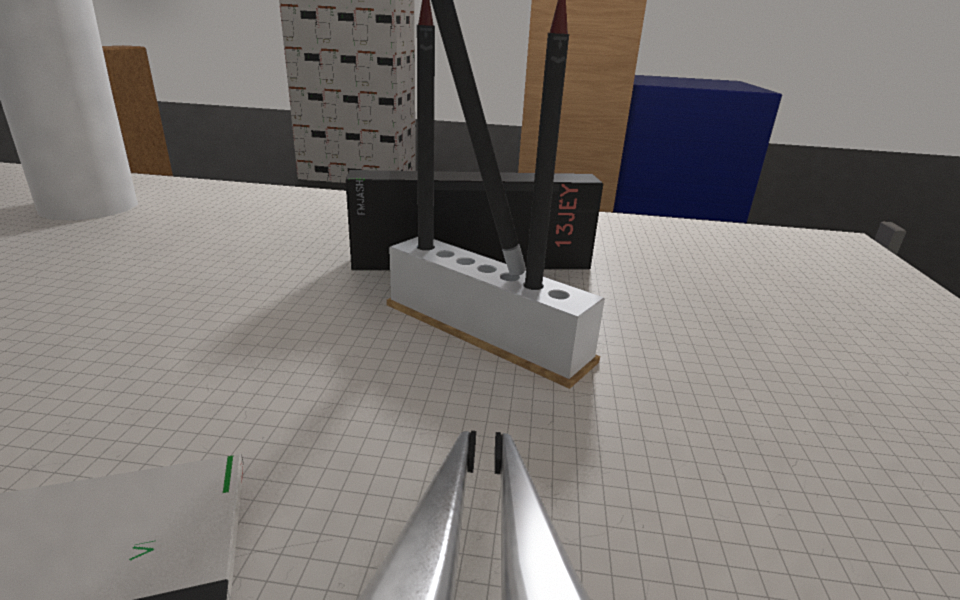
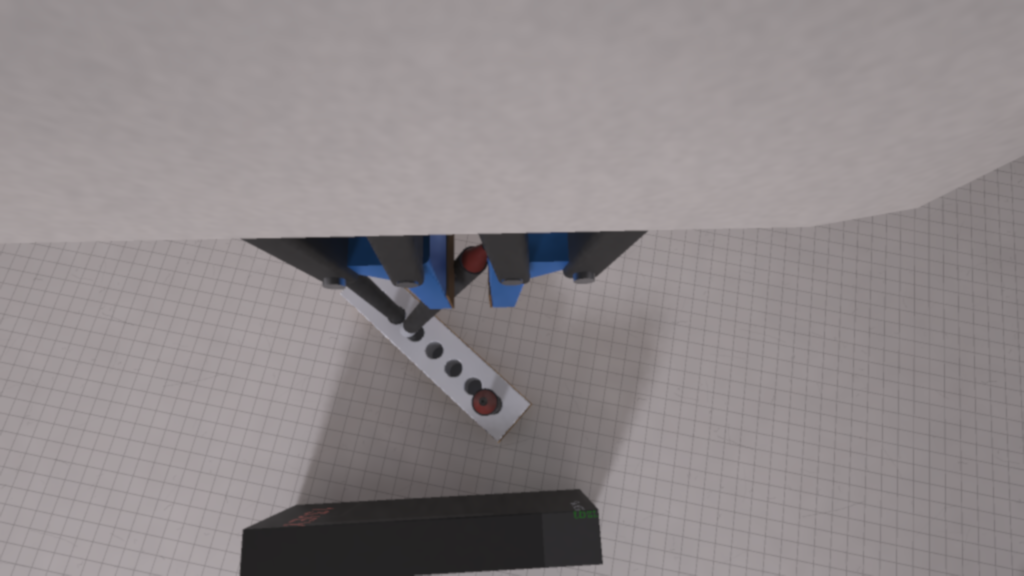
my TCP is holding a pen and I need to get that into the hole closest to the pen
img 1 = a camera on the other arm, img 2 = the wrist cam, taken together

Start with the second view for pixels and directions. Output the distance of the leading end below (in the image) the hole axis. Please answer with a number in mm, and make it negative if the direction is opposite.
-1.2

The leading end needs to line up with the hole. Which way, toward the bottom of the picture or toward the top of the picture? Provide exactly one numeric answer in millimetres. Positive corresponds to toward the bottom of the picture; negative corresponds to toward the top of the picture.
1.2

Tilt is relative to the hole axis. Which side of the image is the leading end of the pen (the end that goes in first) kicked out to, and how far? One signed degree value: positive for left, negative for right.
18.6°

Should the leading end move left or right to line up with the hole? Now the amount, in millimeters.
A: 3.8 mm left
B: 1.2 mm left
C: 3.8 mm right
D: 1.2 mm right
C

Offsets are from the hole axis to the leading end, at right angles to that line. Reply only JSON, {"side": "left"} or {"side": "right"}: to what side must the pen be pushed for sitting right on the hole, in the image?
{"side": "right"}
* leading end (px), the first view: (518, 272)
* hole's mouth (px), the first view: (509, 276)
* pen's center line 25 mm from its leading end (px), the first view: (504, 225)
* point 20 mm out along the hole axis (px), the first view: (512, 237)
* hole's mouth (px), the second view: (415, 332)
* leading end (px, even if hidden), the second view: (407, 329)
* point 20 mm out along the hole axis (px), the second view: (408, 326)
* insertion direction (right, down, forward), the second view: [-0.01, 0.23, 0.97]
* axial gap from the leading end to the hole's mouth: 2.7 mm
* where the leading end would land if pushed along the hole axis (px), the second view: (408, 330)
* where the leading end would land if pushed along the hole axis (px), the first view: (517, 278)

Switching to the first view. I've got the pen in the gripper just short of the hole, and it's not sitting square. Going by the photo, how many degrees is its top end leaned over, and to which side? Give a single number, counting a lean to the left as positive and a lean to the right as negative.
18.3°

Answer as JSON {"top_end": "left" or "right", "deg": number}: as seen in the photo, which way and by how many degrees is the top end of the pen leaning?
{"top_end": "left", "deg": 18.3}

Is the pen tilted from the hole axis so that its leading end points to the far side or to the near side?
far side
